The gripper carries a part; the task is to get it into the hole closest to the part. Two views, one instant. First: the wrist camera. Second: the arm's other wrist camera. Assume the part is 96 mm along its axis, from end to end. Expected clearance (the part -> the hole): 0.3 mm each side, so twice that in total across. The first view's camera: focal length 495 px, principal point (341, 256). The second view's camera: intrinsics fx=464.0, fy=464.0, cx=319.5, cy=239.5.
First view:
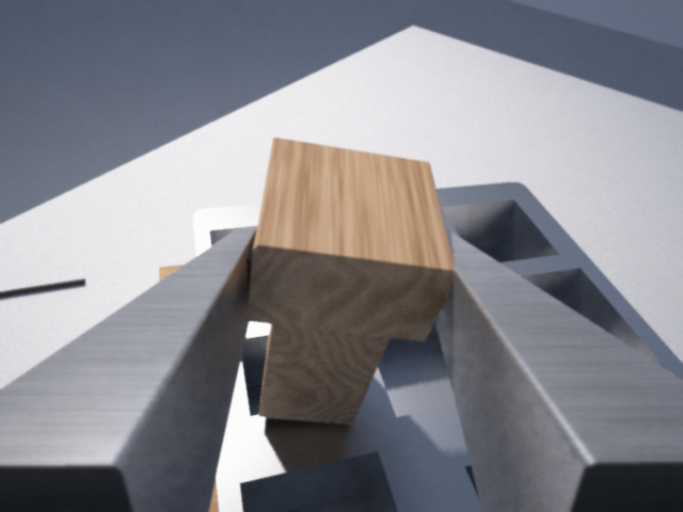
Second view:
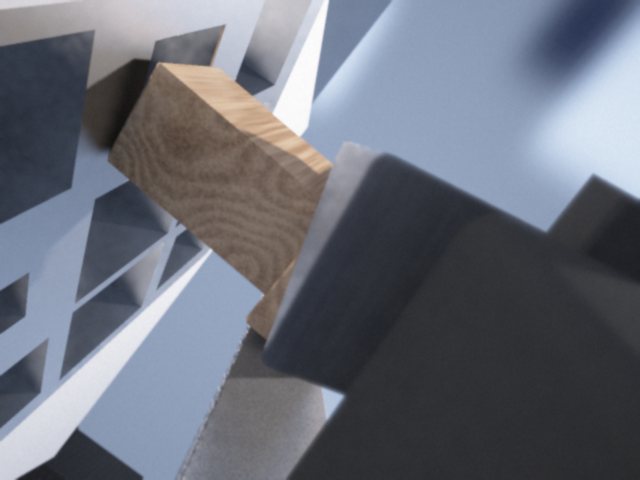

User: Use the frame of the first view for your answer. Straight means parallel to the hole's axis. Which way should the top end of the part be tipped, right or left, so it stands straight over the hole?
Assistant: It should be tipped left.

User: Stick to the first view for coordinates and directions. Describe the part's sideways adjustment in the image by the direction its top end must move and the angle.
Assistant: Left, 5°
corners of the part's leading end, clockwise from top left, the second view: (157, 63), (212, 68), (168, 143), (108, 155)
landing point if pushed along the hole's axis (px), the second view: (157, 104)
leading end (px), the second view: (163, 109)

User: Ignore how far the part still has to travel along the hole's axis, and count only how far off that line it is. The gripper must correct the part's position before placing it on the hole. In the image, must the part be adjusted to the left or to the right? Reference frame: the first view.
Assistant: To the left

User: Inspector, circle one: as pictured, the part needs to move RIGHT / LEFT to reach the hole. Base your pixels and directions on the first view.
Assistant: Left
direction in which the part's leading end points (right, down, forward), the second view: [-0.76, -0.65, 0.00]
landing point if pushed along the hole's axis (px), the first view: (307, 384)
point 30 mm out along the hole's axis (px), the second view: (250, 132)
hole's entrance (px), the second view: (179, 83)
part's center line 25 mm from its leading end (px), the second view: (220, 157)
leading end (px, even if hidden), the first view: (307, 381)
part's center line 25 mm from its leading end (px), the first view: (317, 345)
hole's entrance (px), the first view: (288, 367)

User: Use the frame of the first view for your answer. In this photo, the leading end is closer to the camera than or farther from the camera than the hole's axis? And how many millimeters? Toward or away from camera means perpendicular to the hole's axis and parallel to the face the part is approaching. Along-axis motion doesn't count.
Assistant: 8 mm closer

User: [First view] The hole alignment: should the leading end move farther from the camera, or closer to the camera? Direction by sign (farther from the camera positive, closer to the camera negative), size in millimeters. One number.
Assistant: 8

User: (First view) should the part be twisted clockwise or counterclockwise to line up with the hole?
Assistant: counterclockwise

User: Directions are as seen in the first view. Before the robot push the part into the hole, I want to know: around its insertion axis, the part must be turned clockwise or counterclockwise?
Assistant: Counterclockwise
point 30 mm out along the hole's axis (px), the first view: (290, 323)

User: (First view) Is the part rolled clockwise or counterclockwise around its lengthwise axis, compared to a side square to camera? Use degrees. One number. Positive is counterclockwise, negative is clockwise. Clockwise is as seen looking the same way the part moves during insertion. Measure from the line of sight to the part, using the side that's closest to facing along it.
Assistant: 10
